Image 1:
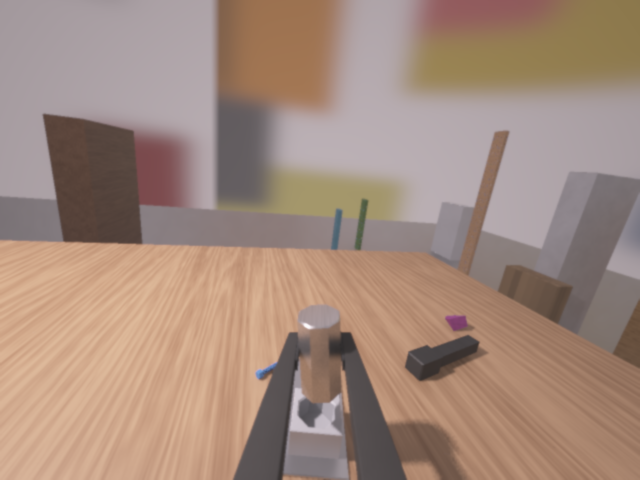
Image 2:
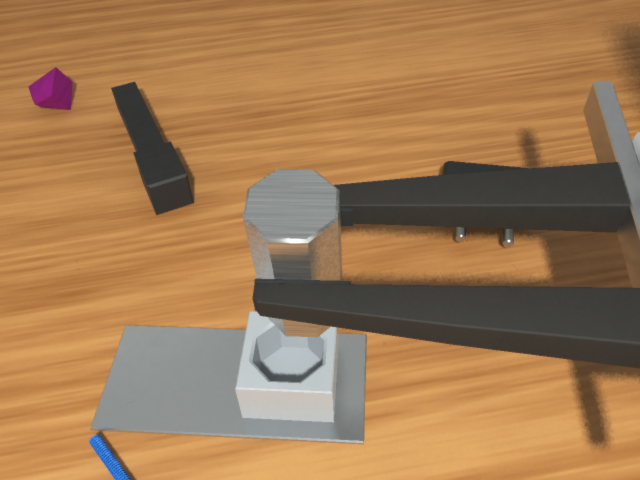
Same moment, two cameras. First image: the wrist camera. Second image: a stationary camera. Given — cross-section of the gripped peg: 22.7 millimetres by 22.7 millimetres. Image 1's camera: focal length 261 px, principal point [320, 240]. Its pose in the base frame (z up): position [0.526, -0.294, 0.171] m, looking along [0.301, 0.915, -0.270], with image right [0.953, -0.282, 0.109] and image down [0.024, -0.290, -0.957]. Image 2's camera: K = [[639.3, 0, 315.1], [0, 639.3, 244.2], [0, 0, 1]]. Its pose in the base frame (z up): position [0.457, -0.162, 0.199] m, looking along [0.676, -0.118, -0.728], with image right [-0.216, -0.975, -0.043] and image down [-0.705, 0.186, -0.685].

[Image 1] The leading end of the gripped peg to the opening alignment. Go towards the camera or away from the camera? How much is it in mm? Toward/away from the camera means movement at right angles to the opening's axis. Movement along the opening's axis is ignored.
away, 7 mm

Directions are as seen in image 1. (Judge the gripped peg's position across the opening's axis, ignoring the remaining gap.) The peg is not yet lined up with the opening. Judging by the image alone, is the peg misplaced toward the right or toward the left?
Toward the right

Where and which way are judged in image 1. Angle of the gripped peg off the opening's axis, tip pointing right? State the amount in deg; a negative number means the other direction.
8

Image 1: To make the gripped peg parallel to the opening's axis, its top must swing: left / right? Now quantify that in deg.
right, 8 degrees

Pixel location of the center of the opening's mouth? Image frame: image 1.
[316, 409]

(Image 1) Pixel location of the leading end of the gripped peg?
[321, 387]

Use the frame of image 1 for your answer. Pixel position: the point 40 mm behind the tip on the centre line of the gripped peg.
[319, 328]

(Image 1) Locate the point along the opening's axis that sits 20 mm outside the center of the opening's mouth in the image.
[320, 384]

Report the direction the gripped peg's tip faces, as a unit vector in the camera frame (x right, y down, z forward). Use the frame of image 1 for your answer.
[0.03, 0.96, 0.27]

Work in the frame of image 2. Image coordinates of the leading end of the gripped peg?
[304, 304]

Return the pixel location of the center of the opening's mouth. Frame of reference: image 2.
[288, 349]

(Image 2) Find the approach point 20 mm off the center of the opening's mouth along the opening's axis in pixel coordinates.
[283, 312]

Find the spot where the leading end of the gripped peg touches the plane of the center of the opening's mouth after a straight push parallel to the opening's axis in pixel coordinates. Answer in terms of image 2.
[308, 349]

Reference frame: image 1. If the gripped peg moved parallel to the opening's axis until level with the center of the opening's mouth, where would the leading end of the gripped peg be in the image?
[316, 419]

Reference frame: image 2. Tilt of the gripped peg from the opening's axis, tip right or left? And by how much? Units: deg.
right, 1 degree

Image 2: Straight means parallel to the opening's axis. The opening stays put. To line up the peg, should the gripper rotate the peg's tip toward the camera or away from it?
Rotate the tip 8° toward the camera.

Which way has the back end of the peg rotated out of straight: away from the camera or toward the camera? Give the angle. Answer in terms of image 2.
Toward the camera, 8°
